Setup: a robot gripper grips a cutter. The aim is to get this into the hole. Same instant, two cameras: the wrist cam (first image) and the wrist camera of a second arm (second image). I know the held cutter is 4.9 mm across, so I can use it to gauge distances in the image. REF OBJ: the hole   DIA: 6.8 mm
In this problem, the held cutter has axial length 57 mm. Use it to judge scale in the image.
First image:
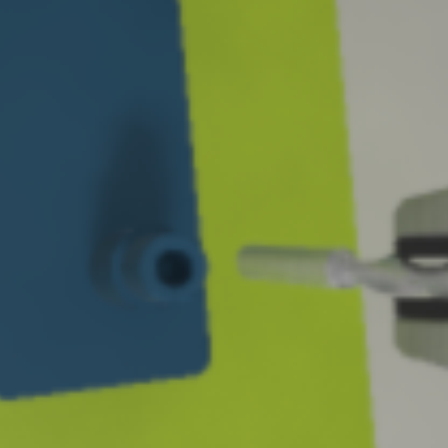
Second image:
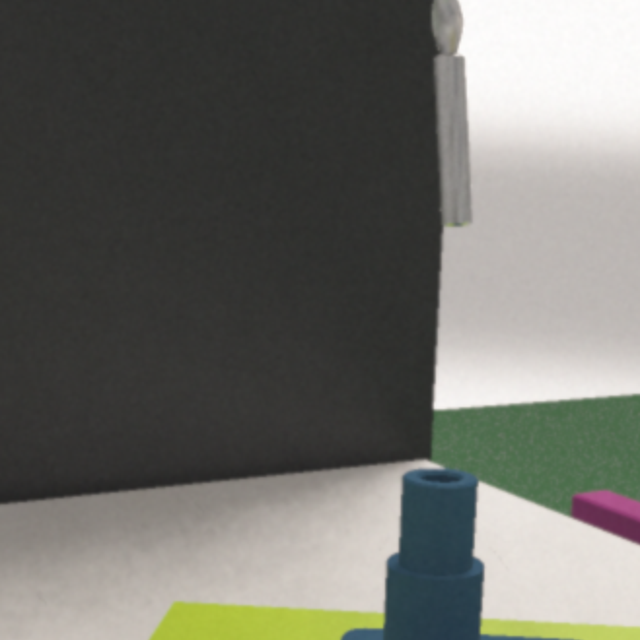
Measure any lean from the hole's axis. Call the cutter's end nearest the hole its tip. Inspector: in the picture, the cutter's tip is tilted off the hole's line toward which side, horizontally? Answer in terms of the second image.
Right

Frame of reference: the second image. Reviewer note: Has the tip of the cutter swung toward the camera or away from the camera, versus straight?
The tip has swung 3° toward the camera.

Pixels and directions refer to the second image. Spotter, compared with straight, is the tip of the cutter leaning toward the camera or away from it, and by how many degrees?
Toward the camera, 3°

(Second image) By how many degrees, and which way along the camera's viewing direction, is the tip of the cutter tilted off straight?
3° toward the camera
